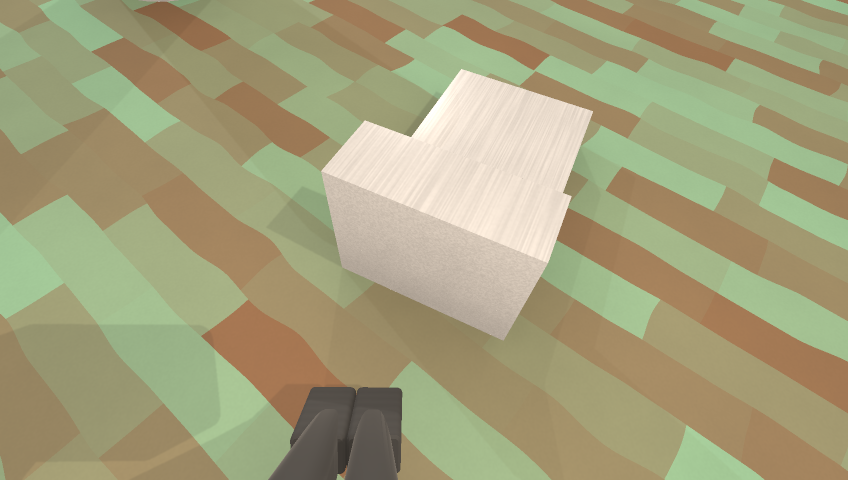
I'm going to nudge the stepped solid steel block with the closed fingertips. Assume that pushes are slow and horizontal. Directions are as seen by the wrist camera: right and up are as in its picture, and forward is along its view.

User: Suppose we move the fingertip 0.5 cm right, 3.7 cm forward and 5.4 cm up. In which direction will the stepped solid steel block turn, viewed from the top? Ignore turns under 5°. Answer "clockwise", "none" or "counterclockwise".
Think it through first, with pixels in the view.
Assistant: The push goes from [356, 402] to [391, 183].
In the view, it goes mostly up.
The center of mass is at [470, 190].
The push's line passes left of the center of mass.
Pushing up, left of the center of mass, turns it clockwise.
Answer: clockwise

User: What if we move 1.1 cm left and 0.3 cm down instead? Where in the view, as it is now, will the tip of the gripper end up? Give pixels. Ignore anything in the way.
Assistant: [307, 416]

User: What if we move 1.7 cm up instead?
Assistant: [356, 326]

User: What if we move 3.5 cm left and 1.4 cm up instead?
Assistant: [200, 339]
